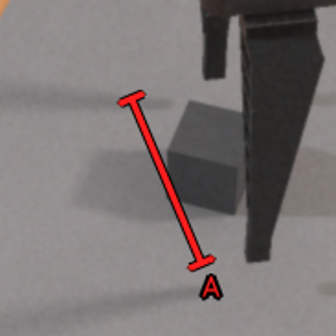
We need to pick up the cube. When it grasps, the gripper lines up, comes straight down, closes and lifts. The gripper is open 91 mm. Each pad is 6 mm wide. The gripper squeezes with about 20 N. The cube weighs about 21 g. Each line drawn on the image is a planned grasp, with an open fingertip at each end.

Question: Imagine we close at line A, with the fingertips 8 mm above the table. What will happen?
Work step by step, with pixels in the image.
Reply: Open fingertips: (131, 98) and (201, 263)
Way in: clear.
The fingers overlap it by 21 mm from their tips.
They meet a corner or a slope.
That's too steep for friction to hold.
Answer: It slips out as the fingers close.
